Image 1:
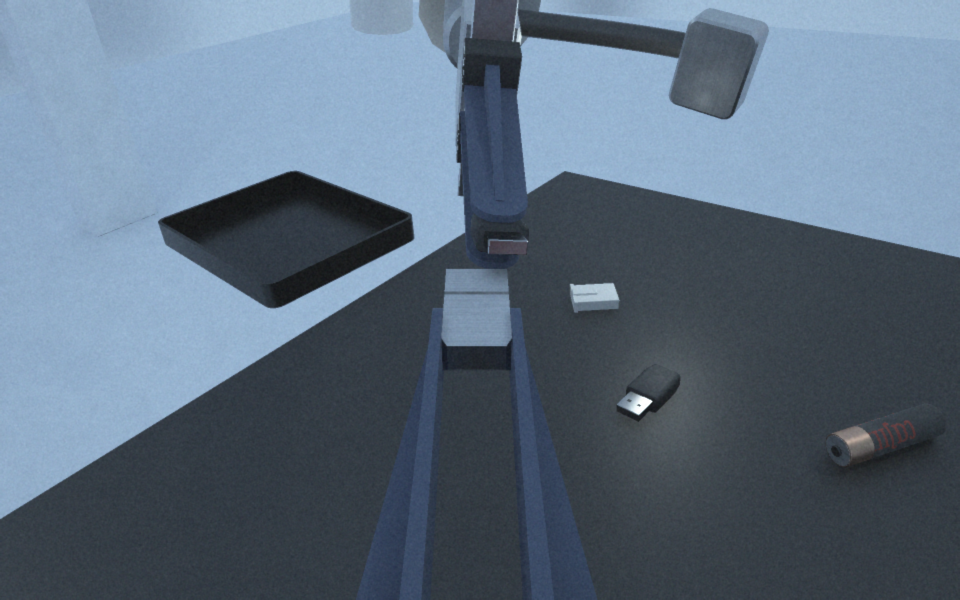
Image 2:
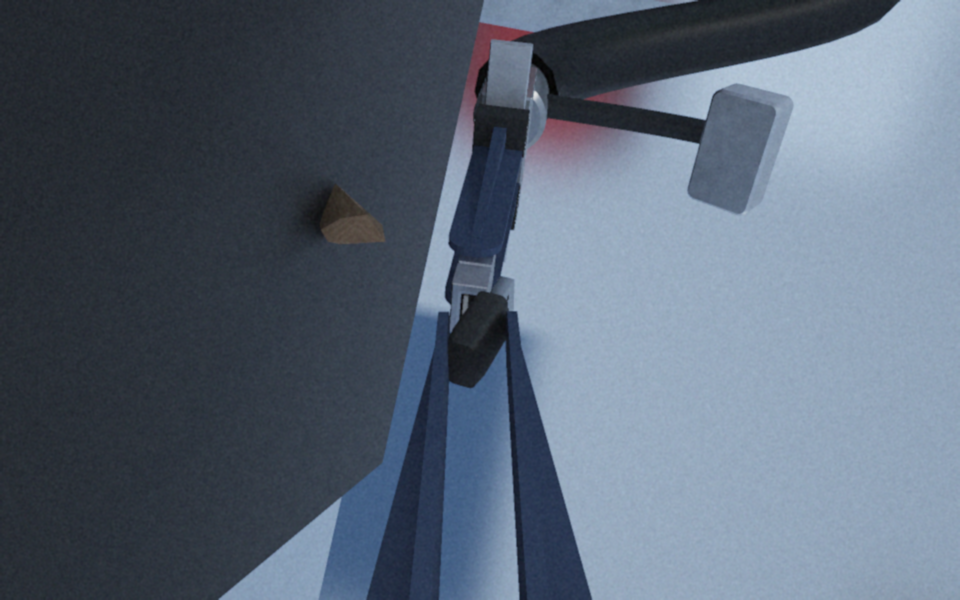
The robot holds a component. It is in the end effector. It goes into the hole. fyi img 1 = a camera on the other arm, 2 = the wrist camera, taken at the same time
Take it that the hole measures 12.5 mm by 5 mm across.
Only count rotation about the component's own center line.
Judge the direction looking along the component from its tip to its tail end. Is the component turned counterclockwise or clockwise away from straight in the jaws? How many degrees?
0 degrees
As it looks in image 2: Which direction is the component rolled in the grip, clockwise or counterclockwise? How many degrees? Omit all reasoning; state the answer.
0 degrees
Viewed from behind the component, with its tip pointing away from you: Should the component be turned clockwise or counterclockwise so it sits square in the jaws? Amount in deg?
0 degrees
